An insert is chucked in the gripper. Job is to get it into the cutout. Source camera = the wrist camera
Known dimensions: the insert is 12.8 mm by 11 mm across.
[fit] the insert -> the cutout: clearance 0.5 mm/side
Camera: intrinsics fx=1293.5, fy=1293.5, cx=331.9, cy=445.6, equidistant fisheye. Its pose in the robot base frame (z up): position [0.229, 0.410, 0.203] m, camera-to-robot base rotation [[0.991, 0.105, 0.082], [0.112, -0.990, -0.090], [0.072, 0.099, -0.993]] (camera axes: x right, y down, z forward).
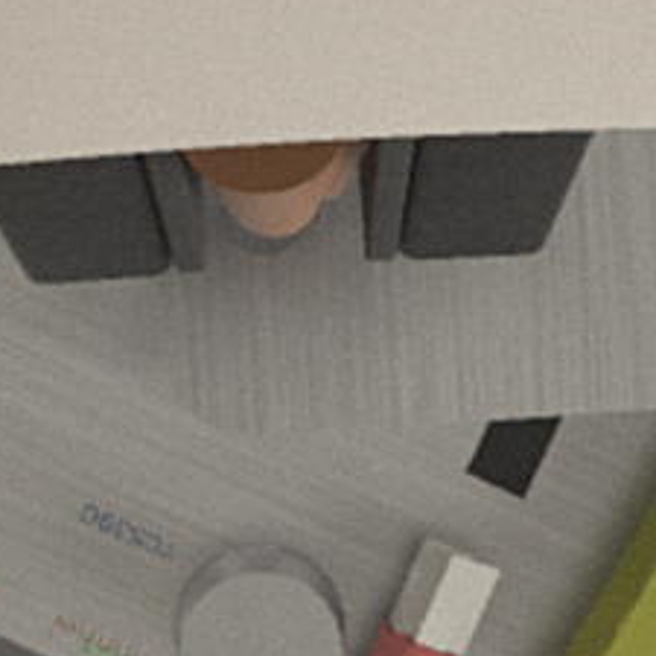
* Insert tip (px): (273, 190)
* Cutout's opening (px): (264, 210)
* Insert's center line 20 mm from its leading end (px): (271, 176)
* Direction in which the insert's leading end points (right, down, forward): [-0.04, -0.13, 0.99]
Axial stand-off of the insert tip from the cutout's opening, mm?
Hard to tell from nearly end-on: about 15 to 33 mm. A look from the side would settle it.
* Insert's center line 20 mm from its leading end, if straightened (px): (278, 170)
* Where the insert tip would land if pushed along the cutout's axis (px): (269, 204)
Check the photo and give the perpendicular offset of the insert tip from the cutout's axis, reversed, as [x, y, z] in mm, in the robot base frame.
[-0.7, -0.9, 0.0]
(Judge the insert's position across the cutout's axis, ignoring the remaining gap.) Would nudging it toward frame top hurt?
Yes
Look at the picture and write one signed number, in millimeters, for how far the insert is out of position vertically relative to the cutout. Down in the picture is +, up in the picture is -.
-0.8 mm
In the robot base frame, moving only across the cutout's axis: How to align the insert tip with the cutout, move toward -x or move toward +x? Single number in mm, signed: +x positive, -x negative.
-0.7
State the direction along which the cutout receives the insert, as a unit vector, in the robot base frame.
[0.00, 0.00, -1.00]
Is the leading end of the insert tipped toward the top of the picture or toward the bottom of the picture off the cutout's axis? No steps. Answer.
Up
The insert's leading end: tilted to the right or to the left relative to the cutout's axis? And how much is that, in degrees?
2 deg right
